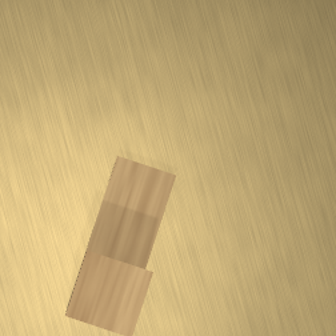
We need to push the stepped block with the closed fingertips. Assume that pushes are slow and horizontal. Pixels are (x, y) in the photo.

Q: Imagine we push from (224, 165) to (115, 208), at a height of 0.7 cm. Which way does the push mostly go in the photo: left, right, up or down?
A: left

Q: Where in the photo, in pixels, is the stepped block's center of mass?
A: (112, 275)

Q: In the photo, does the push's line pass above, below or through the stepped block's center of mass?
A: Above it

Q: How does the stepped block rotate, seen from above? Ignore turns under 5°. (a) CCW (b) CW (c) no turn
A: a
